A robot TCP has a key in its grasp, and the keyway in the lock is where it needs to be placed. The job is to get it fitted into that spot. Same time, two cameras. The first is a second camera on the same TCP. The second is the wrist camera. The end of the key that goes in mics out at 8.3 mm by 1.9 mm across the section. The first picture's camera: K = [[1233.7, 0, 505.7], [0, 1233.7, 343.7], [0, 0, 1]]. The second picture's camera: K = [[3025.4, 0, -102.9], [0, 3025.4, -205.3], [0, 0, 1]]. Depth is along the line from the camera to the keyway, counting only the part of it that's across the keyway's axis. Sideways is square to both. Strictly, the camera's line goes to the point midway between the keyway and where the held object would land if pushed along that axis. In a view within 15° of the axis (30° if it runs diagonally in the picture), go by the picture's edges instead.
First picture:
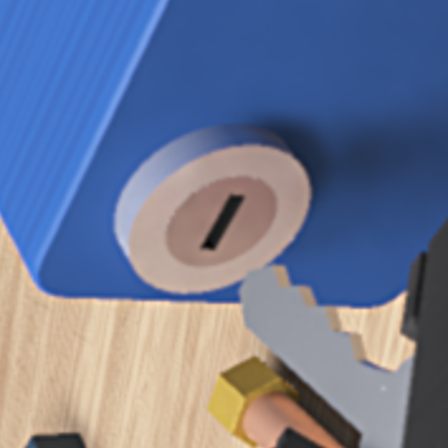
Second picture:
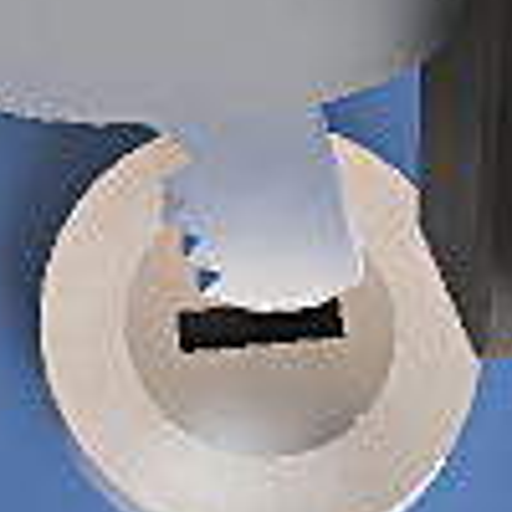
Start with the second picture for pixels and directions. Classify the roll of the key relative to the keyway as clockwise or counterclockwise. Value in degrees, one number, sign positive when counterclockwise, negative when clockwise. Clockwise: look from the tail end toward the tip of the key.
-5

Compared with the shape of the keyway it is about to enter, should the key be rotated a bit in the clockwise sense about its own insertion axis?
No

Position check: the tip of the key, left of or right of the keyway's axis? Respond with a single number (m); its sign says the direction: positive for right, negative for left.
0.001

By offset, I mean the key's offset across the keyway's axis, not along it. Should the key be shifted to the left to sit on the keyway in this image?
Yes

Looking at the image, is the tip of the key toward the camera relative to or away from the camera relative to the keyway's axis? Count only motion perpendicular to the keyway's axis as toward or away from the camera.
toward

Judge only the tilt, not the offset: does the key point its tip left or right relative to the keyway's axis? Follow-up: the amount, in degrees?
right, 13°
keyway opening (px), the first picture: (222, 222)
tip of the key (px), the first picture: (249, 281)
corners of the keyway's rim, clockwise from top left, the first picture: (230, 193), (246, 195), (215, 250), (199, 248)
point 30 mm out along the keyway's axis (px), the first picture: (339, 405)
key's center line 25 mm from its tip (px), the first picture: (387, 402)
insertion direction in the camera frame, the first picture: [-0.53, -0.71, 0.47]
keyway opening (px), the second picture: (259, 324)
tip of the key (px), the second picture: (284, 291)
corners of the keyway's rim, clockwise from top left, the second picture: (175, 311), (337, 295), (345, 337), (181, 353)
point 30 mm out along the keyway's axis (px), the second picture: (324, 119)
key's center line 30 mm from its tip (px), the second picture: (191, 33)
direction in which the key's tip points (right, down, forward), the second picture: [0.23, 0.49, 0.84]
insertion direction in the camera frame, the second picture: [0.01, 0.46, 0.89]
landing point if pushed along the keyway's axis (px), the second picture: (264, 353)
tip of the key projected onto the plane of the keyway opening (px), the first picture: (211, 221)

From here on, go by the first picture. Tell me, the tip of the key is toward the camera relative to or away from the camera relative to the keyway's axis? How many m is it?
toward, 0.001 m

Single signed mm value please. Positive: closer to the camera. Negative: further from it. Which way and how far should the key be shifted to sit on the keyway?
-1
